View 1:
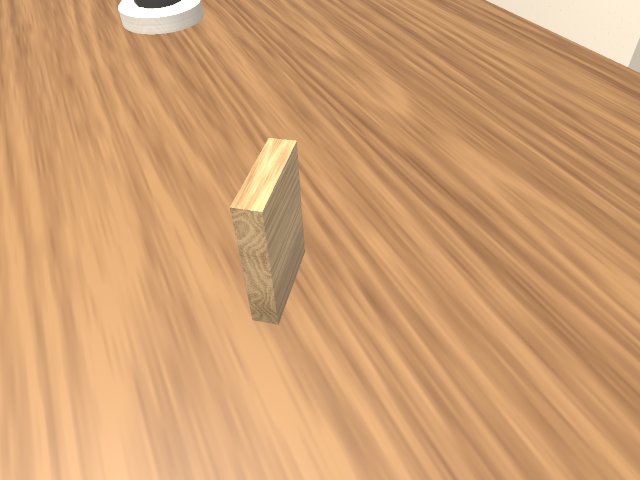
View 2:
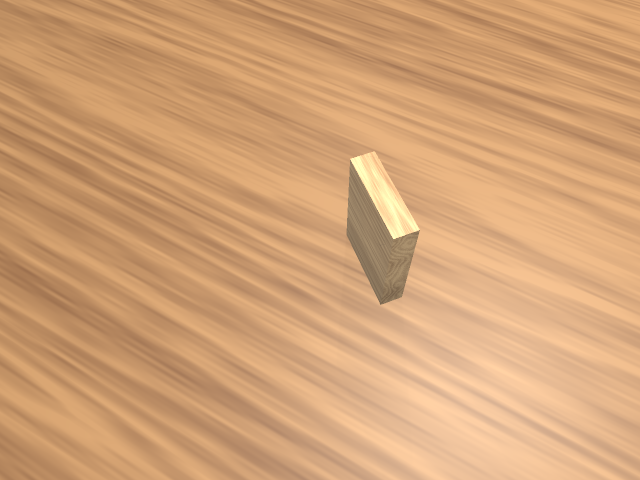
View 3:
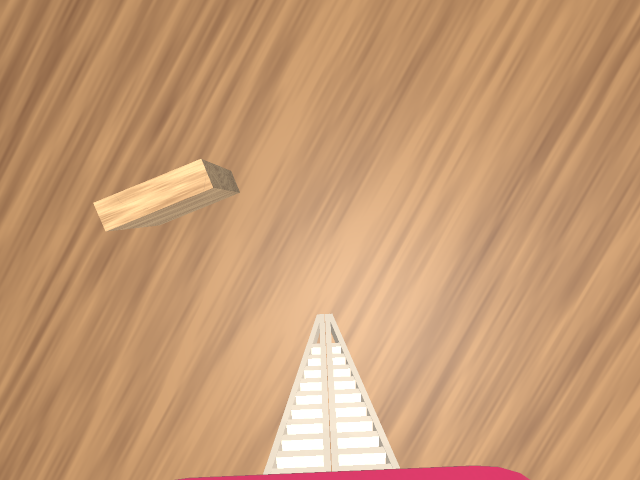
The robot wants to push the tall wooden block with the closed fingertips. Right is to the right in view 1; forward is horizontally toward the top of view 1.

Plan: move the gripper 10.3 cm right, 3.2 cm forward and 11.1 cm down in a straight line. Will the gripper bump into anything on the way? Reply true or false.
true
